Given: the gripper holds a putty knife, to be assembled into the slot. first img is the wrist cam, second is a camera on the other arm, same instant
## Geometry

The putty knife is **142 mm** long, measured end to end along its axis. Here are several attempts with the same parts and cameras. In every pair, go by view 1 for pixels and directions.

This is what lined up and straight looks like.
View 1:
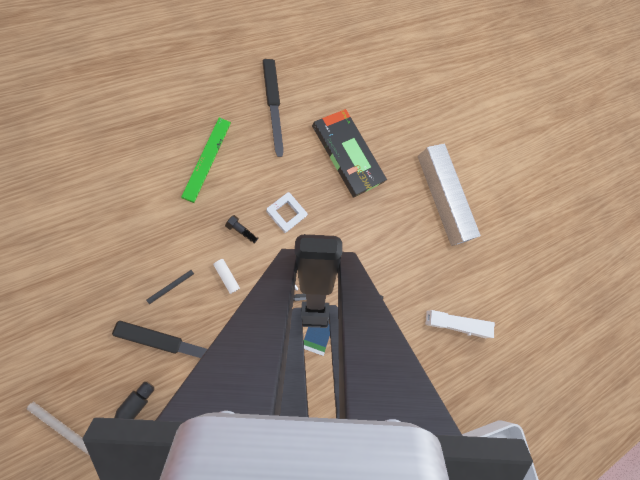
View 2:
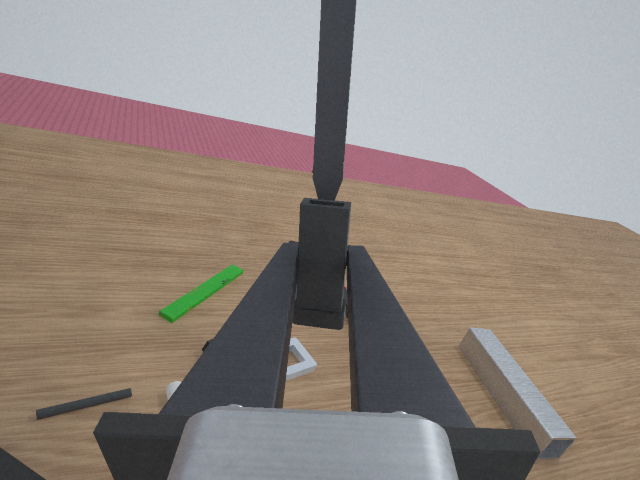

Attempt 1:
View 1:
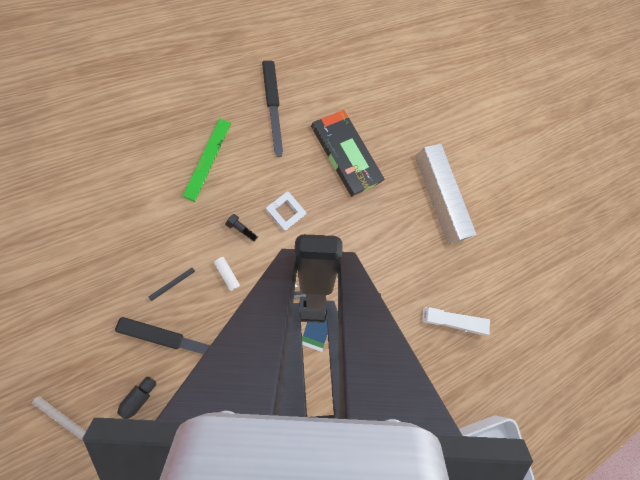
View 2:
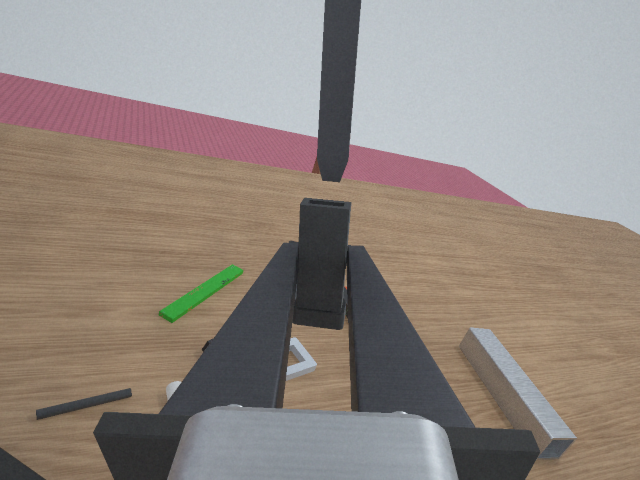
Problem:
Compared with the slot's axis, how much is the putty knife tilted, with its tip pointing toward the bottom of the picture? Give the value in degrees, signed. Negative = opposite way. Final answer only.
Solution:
0
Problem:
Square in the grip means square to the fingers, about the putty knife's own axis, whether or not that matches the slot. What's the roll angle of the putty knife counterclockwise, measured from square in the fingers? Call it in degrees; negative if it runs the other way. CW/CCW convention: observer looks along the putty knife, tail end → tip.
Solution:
0
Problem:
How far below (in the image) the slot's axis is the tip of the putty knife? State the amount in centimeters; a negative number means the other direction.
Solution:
0.49
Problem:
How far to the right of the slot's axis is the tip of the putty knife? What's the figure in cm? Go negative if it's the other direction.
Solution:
0.16
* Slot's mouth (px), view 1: (312, 304)
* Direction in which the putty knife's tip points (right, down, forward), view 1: [-0.02, 0.31, 0.95]
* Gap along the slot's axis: 1.00 cm
